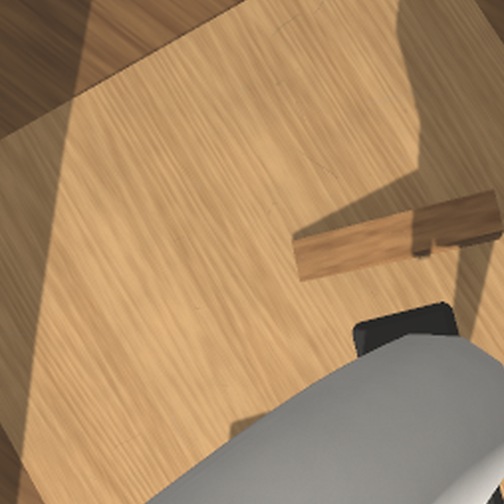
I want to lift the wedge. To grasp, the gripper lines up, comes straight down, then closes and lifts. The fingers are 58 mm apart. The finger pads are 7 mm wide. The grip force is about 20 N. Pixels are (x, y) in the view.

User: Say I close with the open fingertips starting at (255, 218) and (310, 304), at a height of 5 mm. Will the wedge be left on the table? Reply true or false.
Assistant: true
